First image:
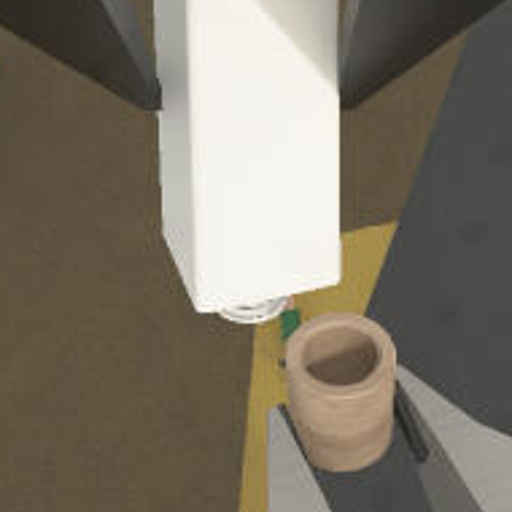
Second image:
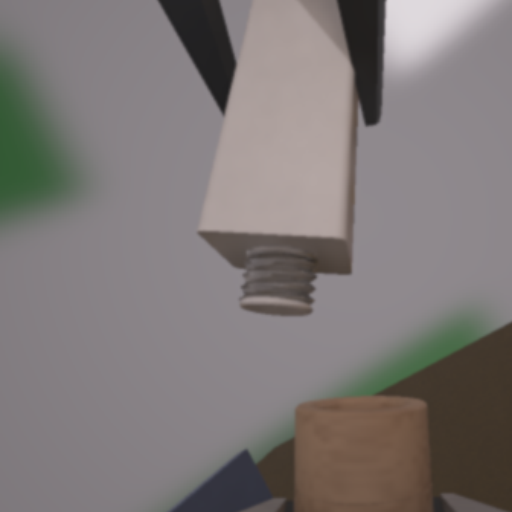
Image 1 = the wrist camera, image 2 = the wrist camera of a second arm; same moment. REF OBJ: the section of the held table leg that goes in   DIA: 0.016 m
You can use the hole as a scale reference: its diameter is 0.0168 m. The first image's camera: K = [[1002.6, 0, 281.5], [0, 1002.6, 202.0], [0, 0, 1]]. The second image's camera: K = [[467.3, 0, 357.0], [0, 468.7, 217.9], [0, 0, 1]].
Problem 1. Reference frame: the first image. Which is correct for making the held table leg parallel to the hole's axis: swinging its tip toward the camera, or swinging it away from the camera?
away
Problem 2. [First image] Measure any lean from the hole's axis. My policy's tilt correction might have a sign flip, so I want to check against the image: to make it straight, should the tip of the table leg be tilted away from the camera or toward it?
The tip should be tilted away from the camera.
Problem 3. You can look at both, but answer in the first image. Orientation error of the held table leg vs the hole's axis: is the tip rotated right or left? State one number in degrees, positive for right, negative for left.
-2.9
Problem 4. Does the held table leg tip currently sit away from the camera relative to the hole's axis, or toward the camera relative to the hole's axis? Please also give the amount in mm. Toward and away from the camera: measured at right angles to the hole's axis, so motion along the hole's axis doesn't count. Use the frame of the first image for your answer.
away, 0.6 mm
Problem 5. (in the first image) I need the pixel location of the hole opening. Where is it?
(340, 352)
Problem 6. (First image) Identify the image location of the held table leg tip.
(250, 299)
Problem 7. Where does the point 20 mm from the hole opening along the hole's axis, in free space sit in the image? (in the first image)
(339, 289)
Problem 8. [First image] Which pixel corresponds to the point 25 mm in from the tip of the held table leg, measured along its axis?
(247, 200)
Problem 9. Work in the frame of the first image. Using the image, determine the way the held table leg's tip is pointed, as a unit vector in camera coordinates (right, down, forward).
[0.00, 0.82, 0.57]
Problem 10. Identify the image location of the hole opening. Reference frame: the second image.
(361, 403)
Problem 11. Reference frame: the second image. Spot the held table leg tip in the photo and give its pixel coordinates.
(275, 310)
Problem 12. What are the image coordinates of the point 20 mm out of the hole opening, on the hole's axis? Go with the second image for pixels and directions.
(358, 294)
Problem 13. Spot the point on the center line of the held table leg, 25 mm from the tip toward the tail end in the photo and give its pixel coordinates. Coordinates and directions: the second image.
(289, 199)
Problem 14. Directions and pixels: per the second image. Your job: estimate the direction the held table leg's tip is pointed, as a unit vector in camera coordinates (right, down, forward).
[-0.07, 0.93, -0.35]
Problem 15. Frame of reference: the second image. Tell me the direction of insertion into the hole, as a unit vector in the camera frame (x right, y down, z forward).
[0.03, 0.97, -0.25]
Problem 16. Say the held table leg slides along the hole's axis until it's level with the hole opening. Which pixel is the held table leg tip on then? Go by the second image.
(274, 401)
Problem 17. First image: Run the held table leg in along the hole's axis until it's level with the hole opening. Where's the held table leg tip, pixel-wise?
(255, 354)
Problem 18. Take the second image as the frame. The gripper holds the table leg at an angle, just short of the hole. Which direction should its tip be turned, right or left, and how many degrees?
Right, 5.7 degrees
